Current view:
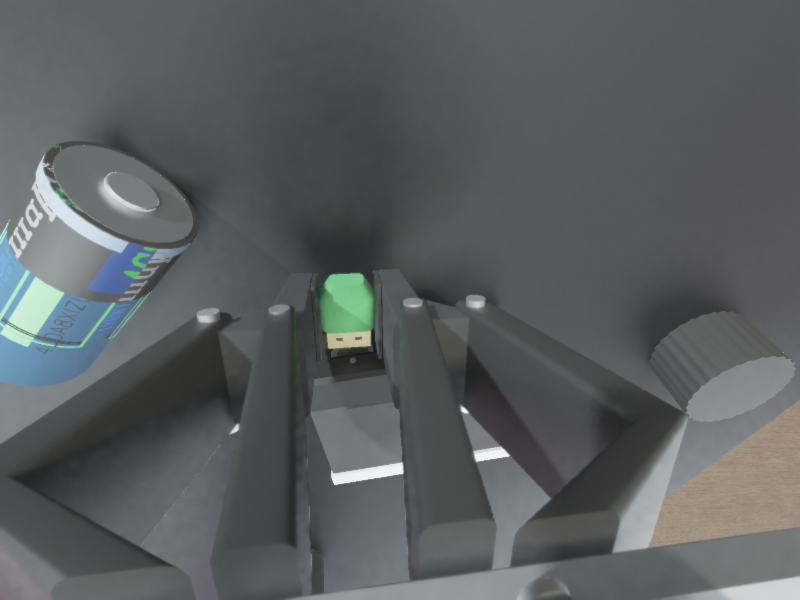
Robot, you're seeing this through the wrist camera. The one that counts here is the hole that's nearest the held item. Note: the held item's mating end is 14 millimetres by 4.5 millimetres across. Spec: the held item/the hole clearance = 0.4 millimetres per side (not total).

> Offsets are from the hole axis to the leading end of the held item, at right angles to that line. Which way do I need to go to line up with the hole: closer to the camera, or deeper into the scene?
Deeper into the scene.
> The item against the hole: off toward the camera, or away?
toward the camera
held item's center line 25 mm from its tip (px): (346, 284)
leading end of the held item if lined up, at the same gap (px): (349, 335)
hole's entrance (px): (352, 349)
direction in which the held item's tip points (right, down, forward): [-0.04, 0.76, 0.64]
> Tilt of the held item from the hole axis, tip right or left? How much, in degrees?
left, 6.7 degrees
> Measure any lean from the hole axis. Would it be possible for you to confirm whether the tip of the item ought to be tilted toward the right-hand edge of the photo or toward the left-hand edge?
It ought to be tilted toward the right-hand edge.
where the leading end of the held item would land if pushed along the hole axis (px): (352, 356)
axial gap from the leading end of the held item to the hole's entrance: 7 mm
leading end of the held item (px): (349, 342)
